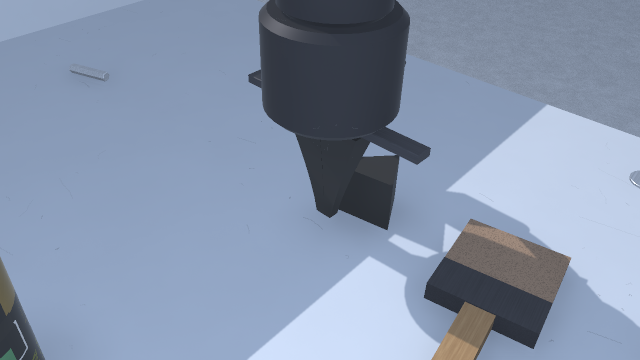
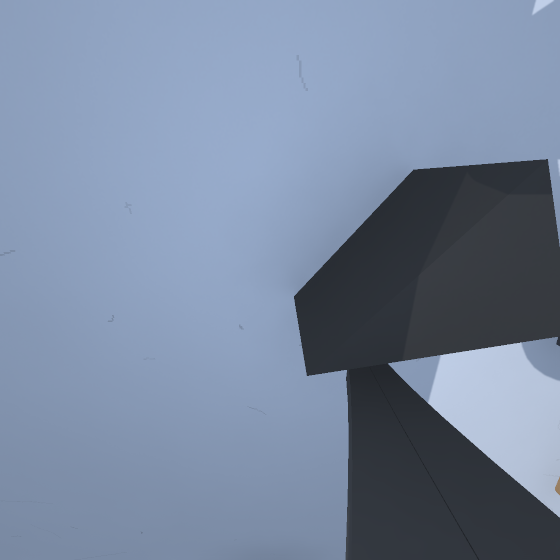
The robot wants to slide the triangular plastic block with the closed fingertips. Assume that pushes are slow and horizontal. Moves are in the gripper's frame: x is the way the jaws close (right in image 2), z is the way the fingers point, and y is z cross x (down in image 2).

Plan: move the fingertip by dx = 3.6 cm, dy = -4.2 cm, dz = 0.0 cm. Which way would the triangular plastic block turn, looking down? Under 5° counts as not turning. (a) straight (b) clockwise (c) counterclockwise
c
